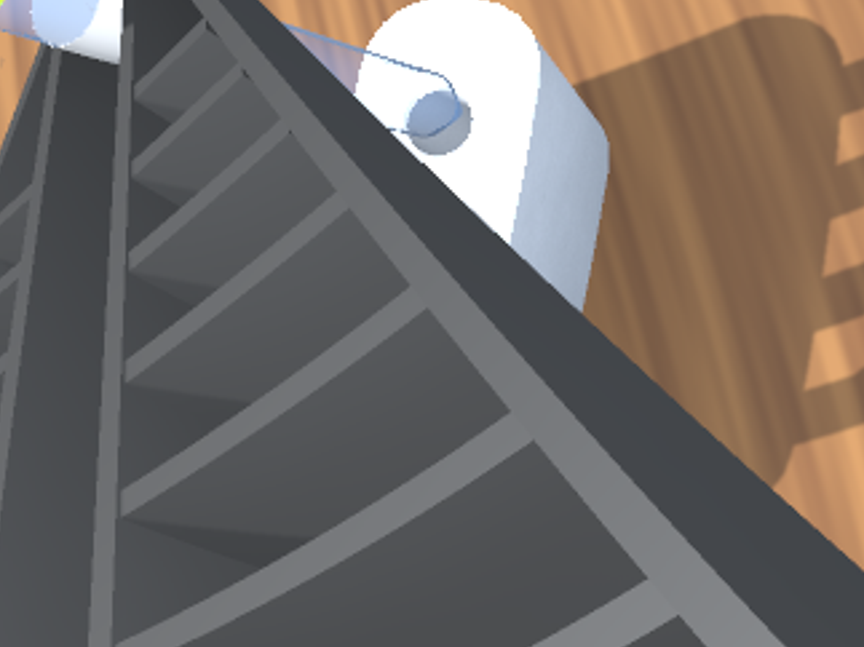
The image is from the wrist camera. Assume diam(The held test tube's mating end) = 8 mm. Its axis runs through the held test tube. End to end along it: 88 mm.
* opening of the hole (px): (438, 121)
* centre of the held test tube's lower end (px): (455, 111)
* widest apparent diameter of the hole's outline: 69 px
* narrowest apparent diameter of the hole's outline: 62 px
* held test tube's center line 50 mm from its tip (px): (190, 37)
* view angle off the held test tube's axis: 29°
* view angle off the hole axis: 21°
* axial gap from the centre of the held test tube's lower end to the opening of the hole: 4.2 mm
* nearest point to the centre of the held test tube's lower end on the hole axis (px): (429, 114)
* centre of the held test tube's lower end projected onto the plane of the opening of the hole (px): (464, 119)
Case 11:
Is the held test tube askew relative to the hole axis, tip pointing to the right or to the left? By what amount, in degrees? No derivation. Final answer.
right, 13°
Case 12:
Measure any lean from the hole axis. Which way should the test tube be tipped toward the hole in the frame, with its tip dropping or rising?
dropping
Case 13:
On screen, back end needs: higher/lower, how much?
Higher, 3°
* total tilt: 13°
